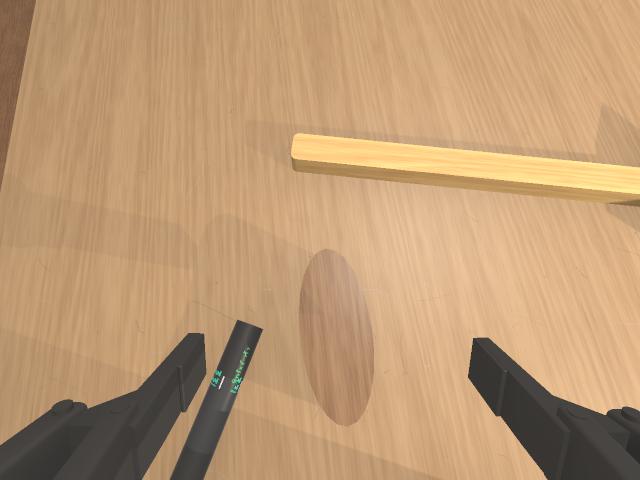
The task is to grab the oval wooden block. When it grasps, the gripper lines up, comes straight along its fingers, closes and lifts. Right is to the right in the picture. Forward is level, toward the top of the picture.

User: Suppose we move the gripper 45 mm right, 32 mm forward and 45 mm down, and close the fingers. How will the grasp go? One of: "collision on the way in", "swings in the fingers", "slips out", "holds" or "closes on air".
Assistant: collision on the way in

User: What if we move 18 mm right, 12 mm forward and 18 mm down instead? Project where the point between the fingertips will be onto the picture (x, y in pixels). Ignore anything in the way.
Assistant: (374, 326)

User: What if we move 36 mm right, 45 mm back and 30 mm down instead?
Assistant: (415, 457)

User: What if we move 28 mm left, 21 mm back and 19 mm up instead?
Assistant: (260, 424)

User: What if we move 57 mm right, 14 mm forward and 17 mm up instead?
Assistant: (493, 317)

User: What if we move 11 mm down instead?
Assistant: (336, 354)

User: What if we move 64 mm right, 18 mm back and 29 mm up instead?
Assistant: (553, 419)

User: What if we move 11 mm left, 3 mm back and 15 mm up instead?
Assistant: (312, 366)
